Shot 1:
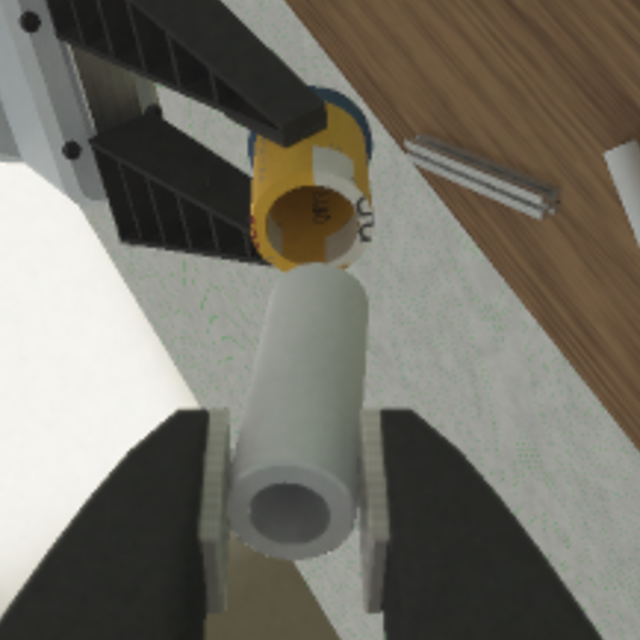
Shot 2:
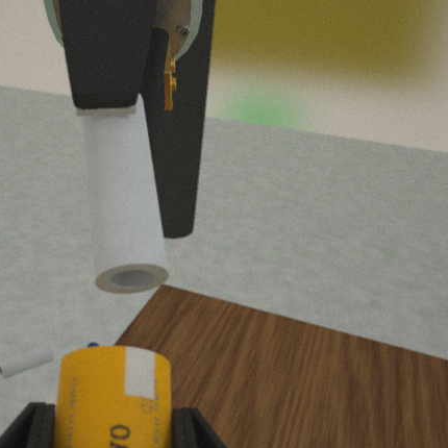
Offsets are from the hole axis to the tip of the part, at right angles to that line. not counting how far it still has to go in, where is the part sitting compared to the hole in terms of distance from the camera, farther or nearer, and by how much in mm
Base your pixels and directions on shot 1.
farther, 3 mm

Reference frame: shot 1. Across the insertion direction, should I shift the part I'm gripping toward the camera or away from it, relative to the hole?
I should shift it toward the camera.

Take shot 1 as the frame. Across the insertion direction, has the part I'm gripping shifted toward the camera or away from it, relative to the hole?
It has shifted away from the camera.

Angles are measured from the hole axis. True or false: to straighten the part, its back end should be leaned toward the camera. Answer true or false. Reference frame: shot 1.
false

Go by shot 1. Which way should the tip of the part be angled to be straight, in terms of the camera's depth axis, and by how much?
Toward the camera, 7°

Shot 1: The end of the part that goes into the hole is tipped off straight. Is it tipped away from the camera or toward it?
away

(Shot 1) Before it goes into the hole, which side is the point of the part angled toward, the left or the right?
It's angled toward the right.

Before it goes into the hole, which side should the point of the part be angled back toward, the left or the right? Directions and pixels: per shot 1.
It should be angled back toward the left.

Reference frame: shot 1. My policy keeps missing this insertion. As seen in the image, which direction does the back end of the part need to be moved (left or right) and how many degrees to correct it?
Right, 5 degrees
